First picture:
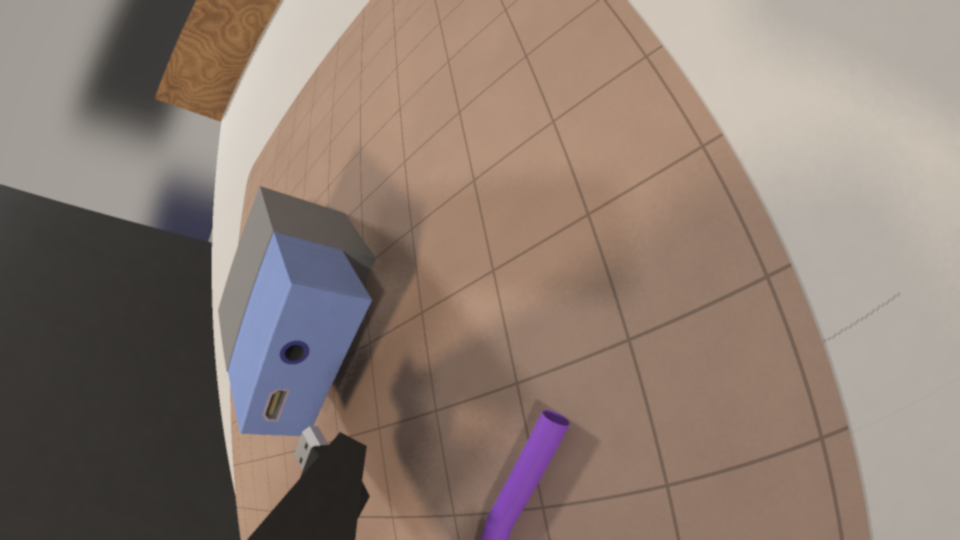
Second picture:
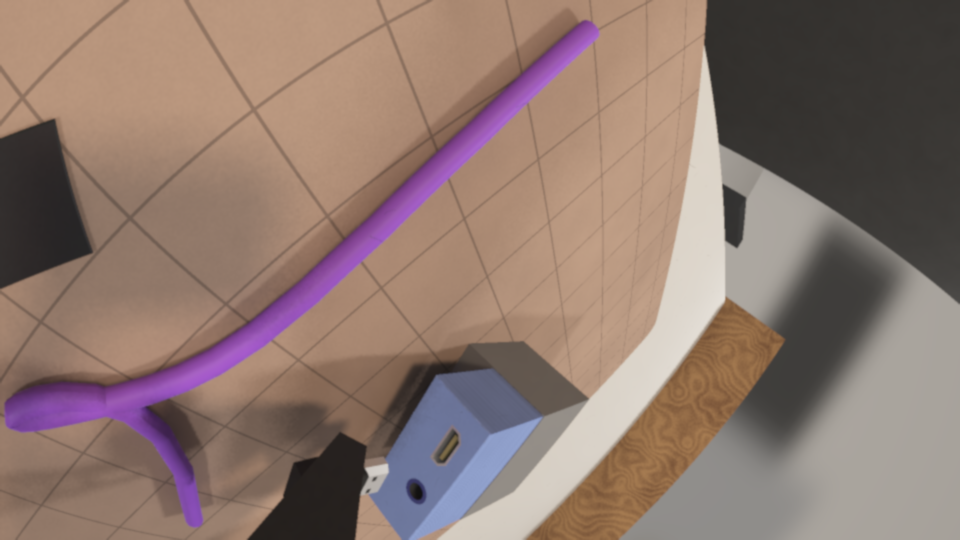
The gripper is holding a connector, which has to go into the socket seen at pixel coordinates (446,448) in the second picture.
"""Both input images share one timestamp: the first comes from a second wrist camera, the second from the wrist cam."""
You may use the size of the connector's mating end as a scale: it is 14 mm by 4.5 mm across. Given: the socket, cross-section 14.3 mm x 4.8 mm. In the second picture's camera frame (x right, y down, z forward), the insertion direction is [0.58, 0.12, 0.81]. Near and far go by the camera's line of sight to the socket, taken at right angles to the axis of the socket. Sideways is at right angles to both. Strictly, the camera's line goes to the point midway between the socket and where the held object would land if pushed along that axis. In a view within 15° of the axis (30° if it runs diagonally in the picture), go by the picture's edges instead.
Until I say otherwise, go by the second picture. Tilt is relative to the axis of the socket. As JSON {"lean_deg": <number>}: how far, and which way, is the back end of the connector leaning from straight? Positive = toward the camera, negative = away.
{"lean_deg": -6}
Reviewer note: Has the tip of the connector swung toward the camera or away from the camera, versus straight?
The tip has swung 6° toward the camera.
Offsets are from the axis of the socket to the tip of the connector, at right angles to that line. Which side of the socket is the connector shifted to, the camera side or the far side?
The far side, 8.1 mm.
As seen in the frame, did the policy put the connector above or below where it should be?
Below
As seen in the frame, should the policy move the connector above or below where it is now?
Above
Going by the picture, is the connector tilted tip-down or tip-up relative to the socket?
tip-down
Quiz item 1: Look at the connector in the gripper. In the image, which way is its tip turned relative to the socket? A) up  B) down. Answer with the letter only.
B
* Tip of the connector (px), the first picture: (304, 442)
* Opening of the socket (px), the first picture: (274, 405)
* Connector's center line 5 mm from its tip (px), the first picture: (311, 454)
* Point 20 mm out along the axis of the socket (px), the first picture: (289, 452)
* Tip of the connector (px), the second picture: (379, 476)
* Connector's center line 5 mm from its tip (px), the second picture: (365, 479)
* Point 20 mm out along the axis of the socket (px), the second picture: (401, 461)
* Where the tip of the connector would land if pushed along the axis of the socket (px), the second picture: (432, 461)
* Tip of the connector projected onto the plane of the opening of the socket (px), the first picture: (285, 388)
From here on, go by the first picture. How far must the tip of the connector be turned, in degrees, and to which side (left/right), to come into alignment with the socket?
7 degrees, right
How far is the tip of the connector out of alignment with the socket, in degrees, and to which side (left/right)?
7 degrees, left
